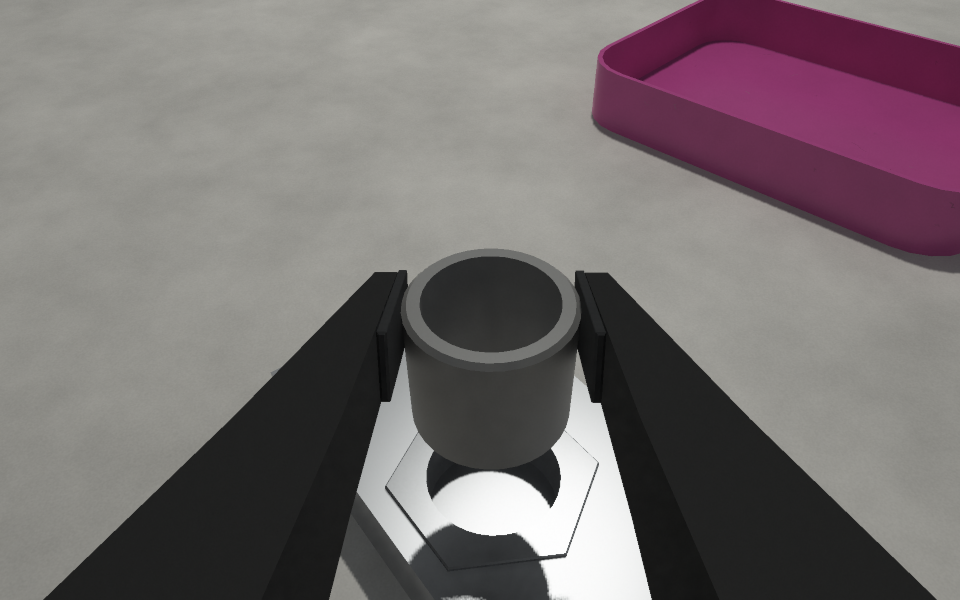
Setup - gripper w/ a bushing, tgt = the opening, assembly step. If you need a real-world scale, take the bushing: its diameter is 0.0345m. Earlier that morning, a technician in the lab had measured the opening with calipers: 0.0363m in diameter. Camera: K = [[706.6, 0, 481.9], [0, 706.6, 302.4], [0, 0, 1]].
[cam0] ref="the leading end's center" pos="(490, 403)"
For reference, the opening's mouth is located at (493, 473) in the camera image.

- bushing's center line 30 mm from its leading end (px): (491, 301)
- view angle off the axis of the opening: 34 deg
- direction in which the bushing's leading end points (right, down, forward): [0.01, 0.74, 0.67]
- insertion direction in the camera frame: [0.01, 0.74, 0.67]
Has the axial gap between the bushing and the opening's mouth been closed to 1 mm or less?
no
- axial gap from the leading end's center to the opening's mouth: 0.0420 m
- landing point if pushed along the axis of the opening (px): (490, 507)
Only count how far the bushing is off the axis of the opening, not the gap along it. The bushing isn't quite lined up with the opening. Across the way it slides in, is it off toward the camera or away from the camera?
toward
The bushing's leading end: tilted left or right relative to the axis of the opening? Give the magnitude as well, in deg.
0 deg
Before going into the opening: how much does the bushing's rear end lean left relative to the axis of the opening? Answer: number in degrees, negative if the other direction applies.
0
